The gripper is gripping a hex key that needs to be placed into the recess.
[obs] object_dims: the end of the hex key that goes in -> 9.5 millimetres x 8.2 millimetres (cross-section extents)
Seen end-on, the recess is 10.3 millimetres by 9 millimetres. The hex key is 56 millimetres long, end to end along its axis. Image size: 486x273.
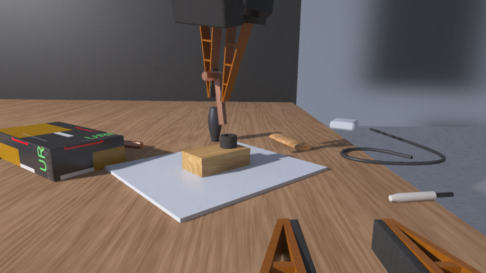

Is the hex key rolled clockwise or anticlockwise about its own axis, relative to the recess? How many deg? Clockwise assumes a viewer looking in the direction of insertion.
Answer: Unclear from this view: probably between 3° clockwise and 49° anticlockwise. I'd look again from closer, or from another side.

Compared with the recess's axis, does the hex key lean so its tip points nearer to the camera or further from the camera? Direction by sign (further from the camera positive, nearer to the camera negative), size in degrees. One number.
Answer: -7

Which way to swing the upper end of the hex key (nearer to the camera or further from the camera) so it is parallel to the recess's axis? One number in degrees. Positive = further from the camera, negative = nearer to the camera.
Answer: -7

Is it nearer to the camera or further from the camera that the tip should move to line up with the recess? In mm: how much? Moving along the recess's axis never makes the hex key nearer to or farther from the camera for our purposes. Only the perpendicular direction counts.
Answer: Can't tell exactly from this view: somewhere between 17.0 mm nearer and 3.0 mm further. A closer look or another angle would help.
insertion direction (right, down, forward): [-0.01, 0.98, 0.22]
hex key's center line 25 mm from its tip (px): (220, 100)
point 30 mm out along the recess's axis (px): (228, 106)

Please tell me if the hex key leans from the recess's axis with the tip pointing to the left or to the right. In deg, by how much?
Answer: 6° right

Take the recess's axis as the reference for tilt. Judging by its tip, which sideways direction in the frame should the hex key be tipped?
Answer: Left
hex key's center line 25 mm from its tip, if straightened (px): (222, 101)
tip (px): (222, 124)
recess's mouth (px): (228, 135)
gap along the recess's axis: 9.4 mm
